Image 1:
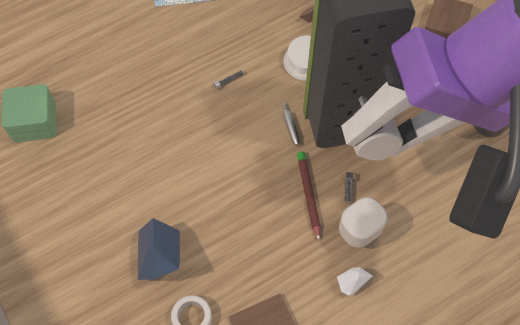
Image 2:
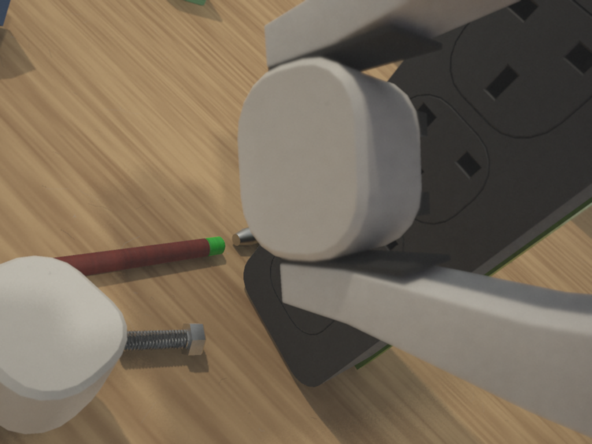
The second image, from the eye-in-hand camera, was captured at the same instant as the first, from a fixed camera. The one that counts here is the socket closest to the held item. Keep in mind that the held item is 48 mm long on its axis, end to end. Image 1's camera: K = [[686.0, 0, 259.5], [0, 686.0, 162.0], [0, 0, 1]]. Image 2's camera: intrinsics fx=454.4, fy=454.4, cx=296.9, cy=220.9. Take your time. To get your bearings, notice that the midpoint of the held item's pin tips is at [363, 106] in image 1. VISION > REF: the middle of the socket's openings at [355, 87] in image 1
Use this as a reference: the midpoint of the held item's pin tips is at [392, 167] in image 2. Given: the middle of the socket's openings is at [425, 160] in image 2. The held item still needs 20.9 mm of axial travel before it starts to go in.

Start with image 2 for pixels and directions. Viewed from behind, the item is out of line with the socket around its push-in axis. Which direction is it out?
Clockwise
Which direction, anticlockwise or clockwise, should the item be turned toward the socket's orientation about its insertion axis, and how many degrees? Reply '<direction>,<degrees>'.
anticlockwise,39
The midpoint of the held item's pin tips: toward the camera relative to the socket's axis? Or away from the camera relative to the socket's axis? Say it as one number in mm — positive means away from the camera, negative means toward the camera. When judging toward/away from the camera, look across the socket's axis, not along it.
0
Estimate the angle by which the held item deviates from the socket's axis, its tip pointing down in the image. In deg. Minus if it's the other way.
3
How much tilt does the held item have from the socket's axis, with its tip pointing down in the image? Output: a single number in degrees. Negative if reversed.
3
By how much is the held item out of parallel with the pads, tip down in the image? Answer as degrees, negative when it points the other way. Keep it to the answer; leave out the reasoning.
1
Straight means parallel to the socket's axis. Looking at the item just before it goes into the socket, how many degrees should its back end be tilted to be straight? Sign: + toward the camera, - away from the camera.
-6°
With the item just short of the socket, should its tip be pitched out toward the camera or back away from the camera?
Out toward the camera
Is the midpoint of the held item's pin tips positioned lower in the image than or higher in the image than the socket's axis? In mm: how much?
lower, 2 mm
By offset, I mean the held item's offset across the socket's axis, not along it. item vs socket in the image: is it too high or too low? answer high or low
low
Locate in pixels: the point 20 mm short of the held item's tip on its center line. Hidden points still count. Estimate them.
[357, 165]
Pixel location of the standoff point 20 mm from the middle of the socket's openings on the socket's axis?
[392, 162]
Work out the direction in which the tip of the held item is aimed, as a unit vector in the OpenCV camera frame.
[0.62, -0.07, 0.78]
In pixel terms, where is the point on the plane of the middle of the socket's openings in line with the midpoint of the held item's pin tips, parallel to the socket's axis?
[426, 164]
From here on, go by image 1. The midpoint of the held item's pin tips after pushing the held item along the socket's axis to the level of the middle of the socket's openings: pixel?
[357, 87]
